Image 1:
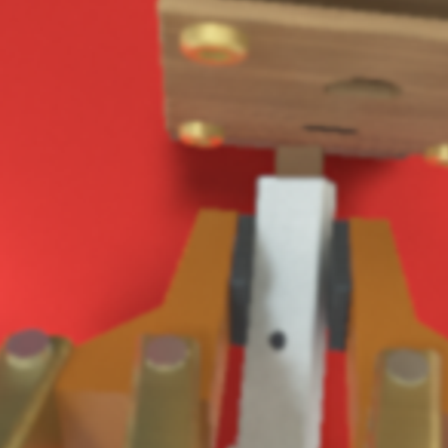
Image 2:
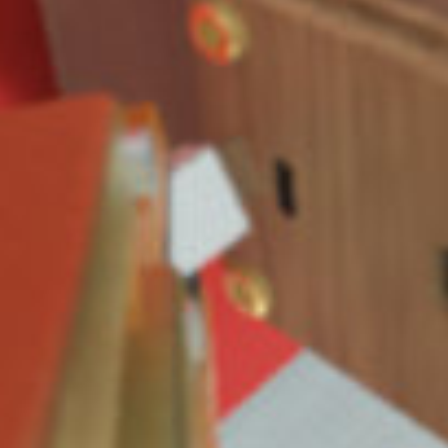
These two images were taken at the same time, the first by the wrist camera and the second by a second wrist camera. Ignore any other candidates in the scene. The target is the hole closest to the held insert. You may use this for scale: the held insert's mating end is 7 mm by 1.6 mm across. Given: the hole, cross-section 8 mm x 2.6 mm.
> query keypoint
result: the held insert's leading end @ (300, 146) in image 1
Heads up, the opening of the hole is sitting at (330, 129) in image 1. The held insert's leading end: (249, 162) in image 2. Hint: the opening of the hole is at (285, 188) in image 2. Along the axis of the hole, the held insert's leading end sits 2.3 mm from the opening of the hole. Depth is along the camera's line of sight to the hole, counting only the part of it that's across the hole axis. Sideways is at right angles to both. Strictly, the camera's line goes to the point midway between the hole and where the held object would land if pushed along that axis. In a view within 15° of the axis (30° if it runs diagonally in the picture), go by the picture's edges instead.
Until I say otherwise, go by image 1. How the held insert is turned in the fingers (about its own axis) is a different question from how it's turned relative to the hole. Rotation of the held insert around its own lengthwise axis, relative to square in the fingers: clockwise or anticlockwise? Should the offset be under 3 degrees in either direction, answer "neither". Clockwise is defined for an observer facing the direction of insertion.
Anticlockwise
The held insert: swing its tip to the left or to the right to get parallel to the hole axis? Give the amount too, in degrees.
0.8 degrees left
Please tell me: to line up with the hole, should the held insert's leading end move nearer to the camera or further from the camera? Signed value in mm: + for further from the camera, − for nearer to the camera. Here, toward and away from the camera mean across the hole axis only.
-2.0
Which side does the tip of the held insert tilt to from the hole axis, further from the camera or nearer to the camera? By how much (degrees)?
0.1 degrees further
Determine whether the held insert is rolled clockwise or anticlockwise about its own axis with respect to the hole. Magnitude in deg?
28.5 degrees anticlockwise
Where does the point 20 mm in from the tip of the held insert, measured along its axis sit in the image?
(290, 286)
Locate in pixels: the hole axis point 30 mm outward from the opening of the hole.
(318, 345)
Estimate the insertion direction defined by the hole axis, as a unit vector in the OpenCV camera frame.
[0.07, -0.98, 0.20]
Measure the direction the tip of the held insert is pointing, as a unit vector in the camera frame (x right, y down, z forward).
[0.08, -0.98, 0.20]
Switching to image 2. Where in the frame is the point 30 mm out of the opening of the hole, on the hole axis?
(68, 353)
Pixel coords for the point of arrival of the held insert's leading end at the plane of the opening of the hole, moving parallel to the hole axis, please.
(264, 151)
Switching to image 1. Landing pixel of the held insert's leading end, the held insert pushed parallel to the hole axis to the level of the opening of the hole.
(301, 131)
